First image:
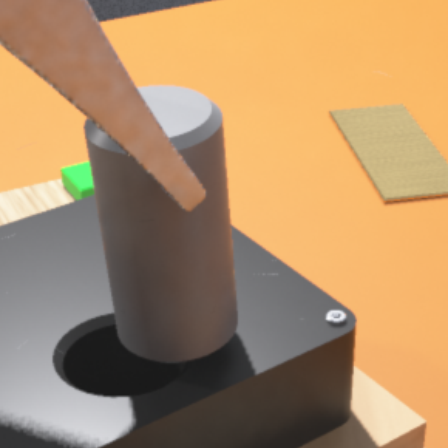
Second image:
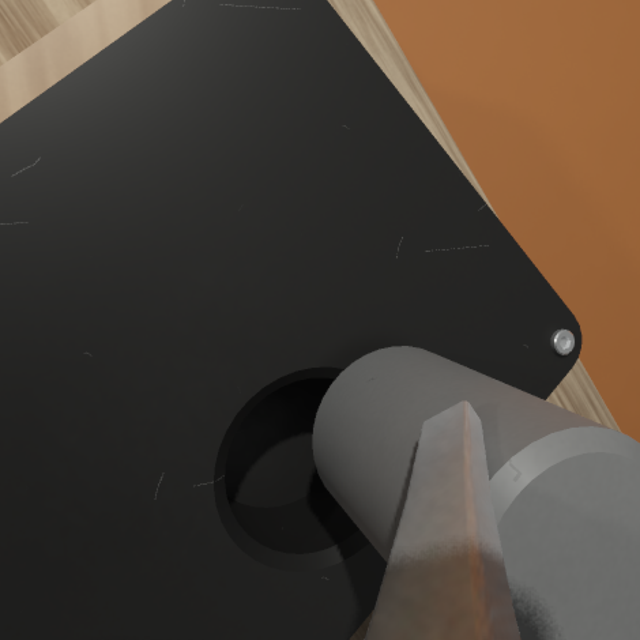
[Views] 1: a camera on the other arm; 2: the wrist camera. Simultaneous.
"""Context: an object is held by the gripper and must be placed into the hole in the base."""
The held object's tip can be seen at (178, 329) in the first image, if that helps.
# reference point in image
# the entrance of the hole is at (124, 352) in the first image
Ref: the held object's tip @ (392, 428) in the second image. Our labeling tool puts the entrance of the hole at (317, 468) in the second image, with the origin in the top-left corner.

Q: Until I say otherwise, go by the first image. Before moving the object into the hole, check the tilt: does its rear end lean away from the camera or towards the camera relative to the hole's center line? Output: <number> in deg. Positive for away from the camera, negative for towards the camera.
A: -2
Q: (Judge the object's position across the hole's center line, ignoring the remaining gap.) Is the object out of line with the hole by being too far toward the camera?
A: No
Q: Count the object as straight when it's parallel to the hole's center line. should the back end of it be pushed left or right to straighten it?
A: right
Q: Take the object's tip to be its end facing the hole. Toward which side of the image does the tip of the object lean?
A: Right
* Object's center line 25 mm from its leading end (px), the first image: (167, 238)
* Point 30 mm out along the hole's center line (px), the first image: (112, 238)
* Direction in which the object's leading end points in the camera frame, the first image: [0.04, 0.78, 0.62]
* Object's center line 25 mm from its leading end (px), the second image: (457, 476)
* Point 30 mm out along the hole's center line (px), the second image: (388, 531)
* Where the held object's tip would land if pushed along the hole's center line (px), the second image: (385, 424)
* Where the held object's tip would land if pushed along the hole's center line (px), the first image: (179, 340)
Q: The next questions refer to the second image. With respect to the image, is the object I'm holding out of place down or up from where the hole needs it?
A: up
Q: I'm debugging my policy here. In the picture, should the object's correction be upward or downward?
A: Downward
